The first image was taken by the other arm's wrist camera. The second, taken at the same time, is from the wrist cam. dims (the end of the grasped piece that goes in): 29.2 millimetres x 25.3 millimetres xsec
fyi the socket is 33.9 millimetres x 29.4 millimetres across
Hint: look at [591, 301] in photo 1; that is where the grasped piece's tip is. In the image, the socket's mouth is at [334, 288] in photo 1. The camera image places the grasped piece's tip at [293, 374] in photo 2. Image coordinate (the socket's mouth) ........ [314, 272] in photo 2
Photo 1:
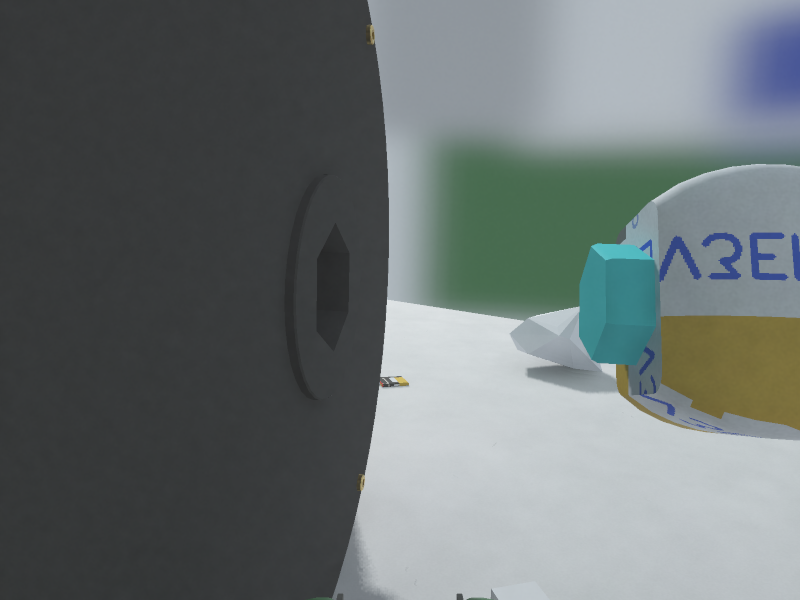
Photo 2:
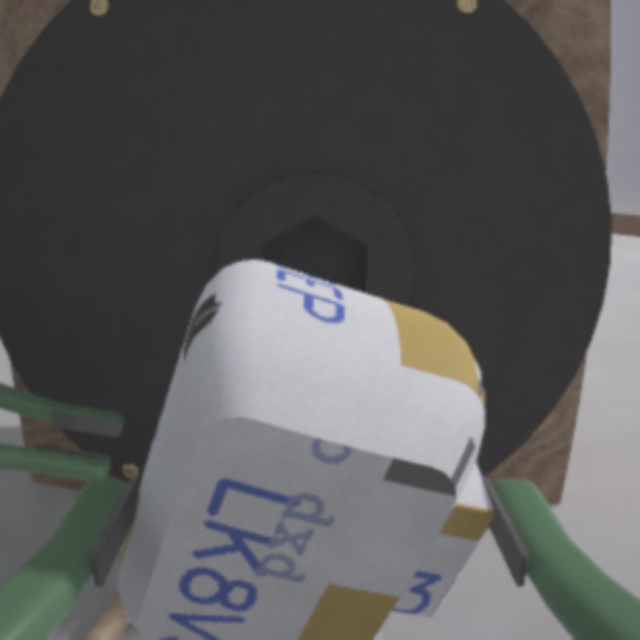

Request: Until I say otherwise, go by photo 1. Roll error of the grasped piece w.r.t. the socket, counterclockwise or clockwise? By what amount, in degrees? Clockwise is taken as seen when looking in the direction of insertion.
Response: 19° clockwise
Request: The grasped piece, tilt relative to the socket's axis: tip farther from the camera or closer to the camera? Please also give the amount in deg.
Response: 3° closer
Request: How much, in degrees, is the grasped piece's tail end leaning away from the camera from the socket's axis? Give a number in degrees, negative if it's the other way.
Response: +3
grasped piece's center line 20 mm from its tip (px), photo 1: [678, 305]
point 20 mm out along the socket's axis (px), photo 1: [410, 292]
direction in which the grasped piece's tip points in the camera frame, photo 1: [-0.99, -0.05, 0.10]
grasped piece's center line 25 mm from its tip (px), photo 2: [290, 443]
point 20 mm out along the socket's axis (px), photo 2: [310, 297]
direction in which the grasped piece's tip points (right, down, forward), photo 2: [0.00, -0.13, 0.99]
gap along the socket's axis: 63.9 mm
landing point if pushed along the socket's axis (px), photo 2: [311, 272]
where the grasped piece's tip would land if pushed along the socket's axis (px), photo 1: [333, 288]
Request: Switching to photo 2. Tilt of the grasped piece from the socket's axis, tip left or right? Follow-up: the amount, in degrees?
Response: 3° left
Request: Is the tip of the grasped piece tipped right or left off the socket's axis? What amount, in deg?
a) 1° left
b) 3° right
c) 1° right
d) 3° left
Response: d
